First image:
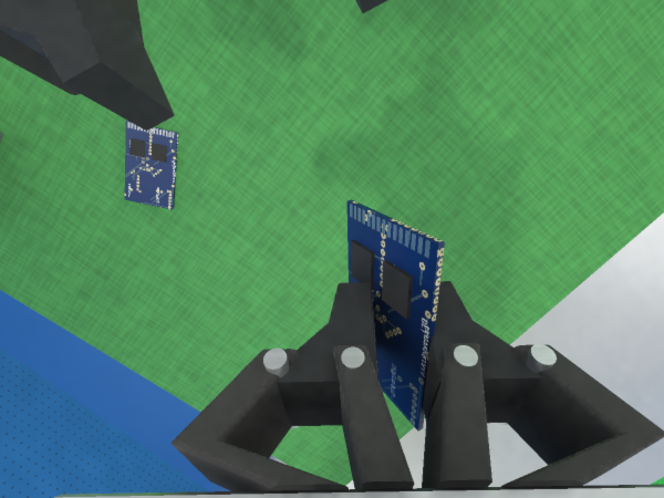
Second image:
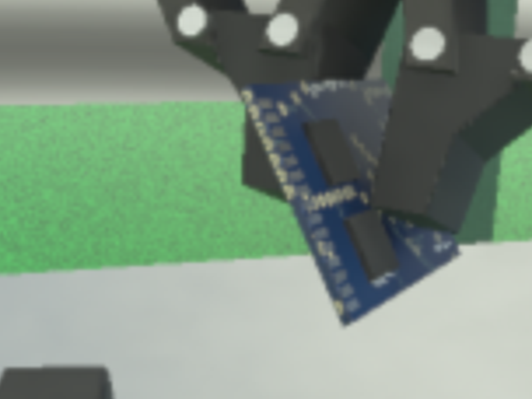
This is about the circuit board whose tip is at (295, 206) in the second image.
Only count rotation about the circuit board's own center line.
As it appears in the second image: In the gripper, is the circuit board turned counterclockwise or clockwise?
counterclockwise
